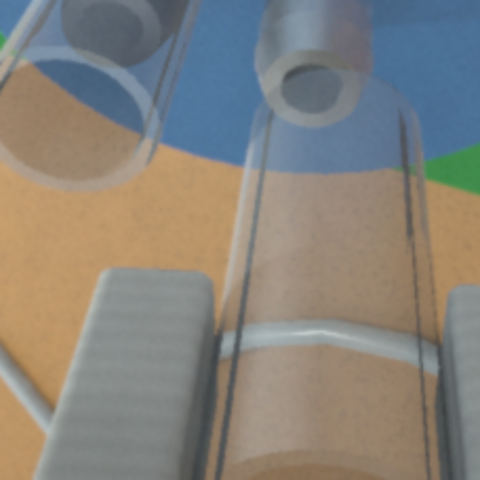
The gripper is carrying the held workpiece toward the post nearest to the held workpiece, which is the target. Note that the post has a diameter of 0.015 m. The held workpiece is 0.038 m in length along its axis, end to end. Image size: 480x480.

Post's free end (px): [311, 88]
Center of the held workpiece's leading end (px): [336, 134]
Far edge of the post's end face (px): [309, 126]
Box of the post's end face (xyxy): [263, 49, 360, 127]
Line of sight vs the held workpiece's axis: 43°
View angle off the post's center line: 40°
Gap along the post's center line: 8.7 mm
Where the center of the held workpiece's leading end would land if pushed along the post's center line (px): [338, 82]

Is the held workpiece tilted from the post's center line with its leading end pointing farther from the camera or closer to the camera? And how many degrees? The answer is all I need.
0°

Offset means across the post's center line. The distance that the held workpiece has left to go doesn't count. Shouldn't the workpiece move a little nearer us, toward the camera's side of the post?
No

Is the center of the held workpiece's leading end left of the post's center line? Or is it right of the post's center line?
Right

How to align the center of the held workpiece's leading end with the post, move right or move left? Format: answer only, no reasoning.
Left
